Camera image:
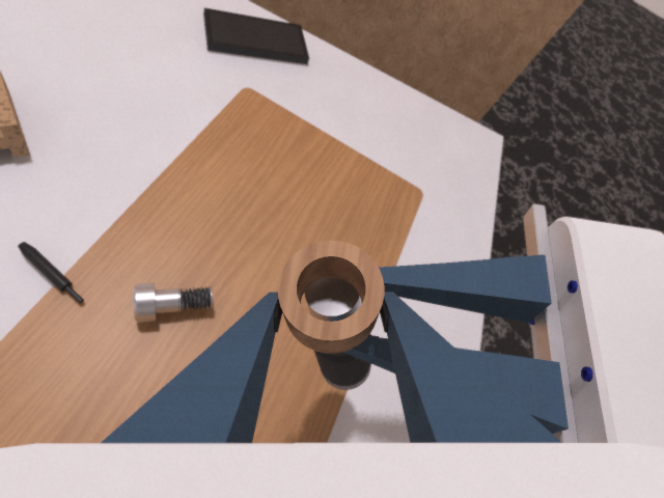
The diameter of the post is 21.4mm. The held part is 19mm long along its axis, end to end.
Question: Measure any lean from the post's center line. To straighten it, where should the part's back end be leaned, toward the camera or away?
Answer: It should be leaned away from the camera.

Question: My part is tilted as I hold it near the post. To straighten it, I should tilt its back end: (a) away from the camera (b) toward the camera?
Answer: a

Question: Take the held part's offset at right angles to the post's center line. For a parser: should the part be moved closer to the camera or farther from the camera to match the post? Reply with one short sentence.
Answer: It should be moved farther from the camera.

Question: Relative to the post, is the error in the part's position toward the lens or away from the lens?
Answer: Toward the lens

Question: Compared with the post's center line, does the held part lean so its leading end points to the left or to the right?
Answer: Left

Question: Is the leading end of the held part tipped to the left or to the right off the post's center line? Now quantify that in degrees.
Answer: Left, 4°
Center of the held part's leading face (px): (331, 305)
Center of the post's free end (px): (332, 290)
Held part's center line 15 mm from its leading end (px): (331, 291)
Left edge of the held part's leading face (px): (284, 313)
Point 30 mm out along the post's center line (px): (324, 247)
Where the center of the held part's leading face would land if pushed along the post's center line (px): (331, 309)
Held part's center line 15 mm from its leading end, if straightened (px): (327, 286)
